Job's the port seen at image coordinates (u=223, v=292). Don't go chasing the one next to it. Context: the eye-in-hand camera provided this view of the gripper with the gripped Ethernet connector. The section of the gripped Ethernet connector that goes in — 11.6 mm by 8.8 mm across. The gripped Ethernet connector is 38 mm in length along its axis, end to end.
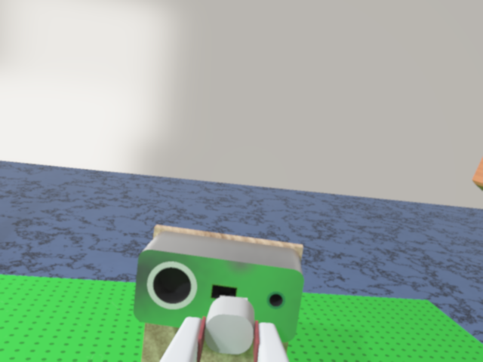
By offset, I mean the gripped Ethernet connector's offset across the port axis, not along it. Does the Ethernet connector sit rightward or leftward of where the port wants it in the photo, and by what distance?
Rightward, 5 mm
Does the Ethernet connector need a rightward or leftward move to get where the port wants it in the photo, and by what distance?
Leftward, 5 mm
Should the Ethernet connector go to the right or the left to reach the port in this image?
The left
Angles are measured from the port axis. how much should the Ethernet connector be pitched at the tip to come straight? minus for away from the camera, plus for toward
+10°
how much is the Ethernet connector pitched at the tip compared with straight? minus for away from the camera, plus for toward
-10°
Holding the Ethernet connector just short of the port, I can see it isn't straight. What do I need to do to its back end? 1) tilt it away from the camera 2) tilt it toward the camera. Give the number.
1
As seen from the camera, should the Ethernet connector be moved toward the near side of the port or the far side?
far
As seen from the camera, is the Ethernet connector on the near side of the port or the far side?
near
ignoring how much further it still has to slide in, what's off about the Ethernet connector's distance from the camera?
it's too close
